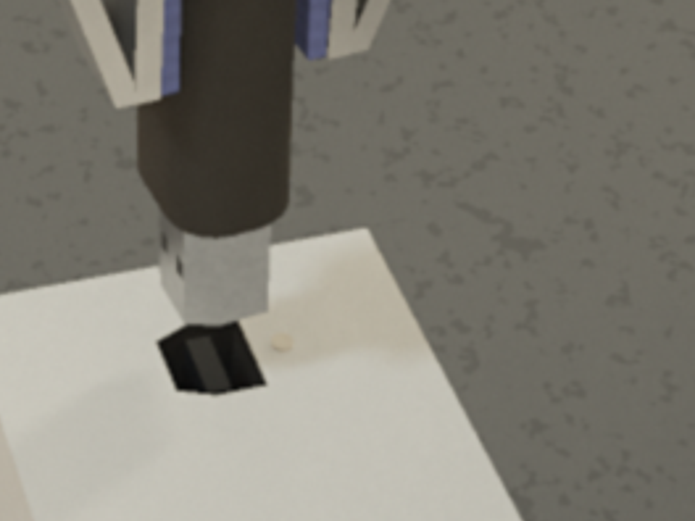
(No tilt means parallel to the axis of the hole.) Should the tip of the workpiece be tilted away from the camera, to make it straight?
Yes
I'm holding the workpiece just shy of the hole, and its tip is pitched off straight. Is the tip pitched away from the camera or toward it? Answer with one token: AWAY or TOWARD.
TOWARD
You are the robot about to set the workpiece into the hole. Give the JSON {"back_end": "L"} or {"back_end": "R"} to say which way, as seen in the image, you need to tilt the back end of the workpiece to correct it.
{"back_end": "R"}
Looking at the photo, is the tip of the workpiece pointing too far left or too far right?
It's pointing too far right.
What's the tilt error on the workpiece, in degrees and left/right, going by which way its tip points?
3° right
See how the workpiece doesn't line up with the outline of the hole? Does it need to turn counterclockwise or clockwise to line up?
clockwise
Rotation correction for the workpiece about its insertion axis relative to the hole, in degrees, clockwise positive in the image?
+4
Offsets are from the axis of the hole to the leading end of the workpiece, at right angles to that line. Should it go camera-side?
Yes.
